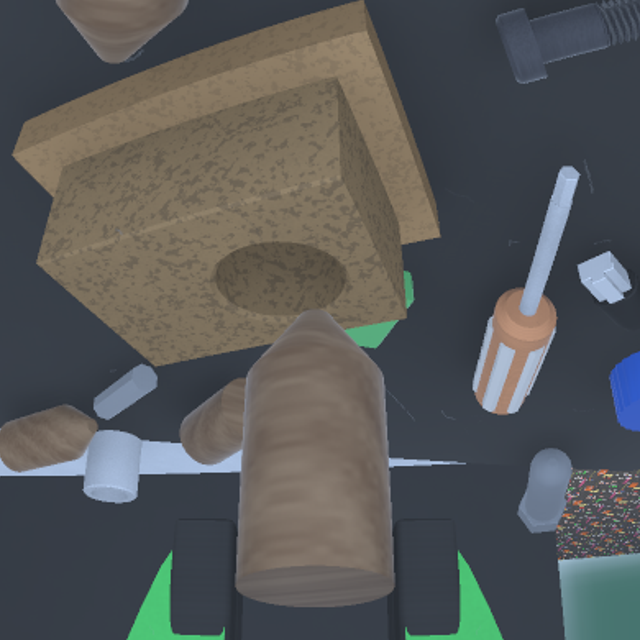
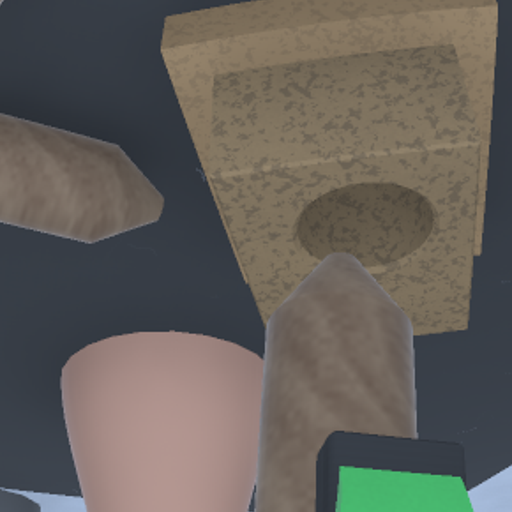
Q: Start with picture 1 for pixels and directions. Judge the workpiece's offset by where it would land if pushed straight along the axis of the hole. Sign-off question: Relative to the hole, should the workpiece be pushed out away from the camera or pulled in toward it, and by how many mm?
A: Out away from the camera, 8.7 mm

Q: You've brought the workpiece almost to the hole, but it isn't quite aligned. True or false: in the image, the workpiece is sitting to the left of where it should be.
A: False

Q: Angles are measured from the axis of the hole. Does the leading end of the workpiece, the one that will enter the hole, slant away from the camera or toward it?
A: away

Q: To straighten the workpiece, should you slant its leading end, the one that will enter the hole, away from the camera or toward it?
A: toward
